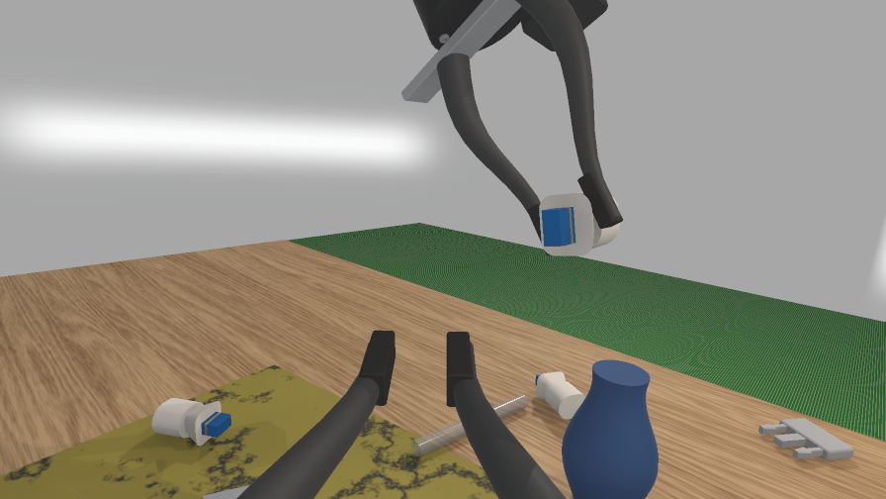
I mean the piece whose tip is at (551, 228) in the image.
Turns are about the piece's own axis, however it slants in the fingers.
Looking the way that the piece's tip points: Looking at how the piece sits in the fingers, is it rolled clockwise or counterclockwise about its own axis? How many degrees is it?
Counterclockwise, 23°
